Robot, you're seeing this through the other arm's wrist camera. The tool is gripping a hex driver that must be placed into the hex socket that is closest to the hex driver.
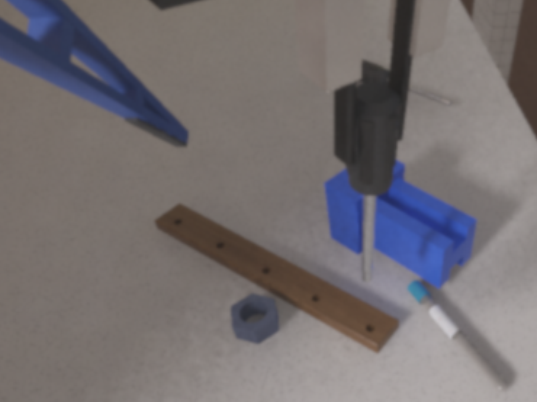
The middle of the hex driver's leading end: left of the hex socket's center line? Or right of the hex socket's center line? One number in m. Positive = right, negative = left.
-0.0005

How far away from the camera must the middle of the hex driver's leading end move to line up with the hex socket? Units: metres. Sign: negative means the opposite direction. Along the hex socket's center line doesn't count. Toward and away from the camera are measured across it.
-0.0003

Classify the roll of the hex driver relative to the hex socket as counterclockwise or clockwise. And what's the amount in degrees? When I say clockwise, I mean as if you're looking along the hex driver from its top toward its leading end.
Hard to tell from this view: somewhere between 44.0 degrees clockwise and 1.0 degrees counterclockwise. I'd look again from closer, or from another side.

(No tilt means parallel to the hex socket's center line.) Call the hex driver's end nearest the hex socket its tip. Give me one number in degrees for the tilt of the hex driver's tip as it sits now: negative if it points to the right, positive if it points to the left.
+2.8°

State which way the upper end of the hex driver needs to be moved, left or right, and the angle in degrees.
Left, 2.8 degrees

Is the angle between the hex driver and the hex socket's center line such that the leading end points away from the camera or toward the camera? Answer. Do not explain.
Away

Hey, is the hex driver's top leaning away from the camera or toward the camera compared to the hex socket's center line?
Toward

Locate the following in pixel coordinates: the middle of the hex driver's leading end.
x=367, y=279

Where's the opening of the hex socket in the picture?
x=370, y=328

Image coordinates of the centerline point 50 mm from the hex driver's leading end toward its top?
x=369, y=218

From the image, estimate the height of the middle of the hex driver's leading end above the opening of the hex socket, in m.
0.0447 m

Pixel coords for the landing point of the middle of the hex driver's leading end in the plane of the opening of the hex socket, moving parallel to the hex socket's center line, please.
x=369, y=327

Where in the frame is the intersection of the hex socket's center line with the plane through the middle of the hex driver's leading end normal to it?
x=368, y=279
